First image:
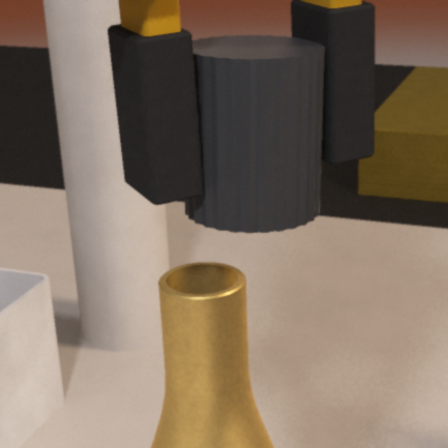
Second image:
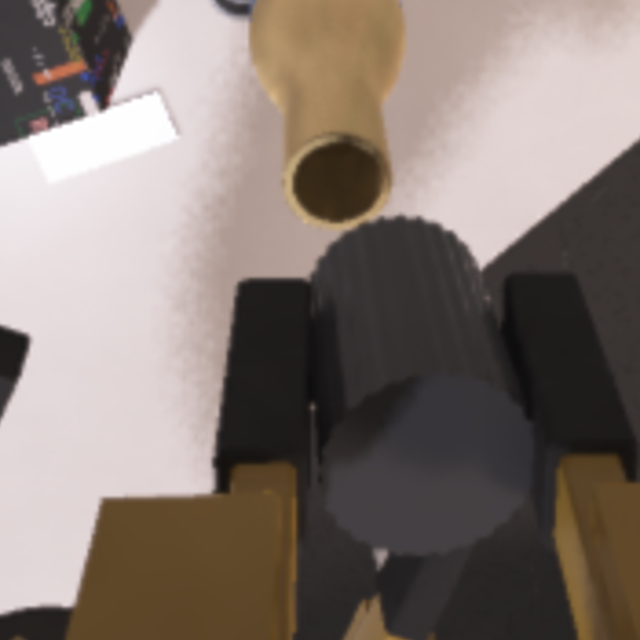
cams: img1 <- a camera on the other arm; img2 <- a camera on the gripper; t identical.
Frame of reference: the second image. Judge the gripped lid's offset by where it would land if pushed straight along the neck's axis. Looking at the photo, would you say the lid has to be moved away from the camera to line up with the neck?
No
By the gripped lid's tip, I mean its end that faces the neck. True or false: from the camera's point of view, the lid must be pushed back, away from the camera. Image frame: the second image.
False
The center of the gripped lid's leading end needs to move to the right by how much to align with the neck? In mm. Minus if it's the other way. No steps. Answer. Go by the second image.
-6.4
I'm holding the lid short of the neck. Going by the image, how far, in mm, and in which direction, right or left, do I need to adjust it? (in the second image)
6.4 mm, left
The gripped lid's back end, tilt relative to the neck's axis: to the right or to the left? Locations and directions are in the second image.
right
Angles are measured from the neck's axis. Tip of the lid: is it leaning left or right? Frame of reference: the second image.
Left.
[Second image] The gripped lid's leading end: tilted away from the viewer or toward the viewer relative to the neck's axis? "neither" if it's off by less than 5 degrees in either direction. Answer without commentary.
neither
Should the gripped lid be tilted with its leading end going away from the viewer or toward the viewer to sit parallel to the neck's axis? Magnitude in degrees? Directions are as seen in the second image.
0.5 degrees toward
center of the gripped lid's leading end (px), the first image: (252, 209)
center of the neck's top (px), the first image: (202, 278)
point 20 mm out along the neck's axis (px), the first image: (196, 178)
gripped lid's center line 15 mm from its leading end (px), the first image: (252, 128)
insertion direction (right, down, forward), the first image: [0.02, 0.91, 0.42]
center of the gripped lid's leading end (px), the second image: (394, 293)
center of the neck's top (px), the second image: (337, 182)
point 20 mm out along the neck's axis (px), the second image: (343, 268)
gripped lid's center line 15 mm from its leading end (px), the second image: (410, 372)
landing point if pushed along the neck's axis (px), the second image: (385, 226)
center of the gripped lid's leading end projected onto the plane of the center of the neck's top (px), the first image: (254, 285)
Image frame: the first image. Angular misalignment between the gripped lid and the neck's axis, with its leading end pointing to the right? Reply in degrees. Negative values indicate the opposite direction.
-1.7
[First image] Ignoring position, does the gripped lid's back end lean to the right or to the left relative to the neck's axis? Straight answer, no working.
right
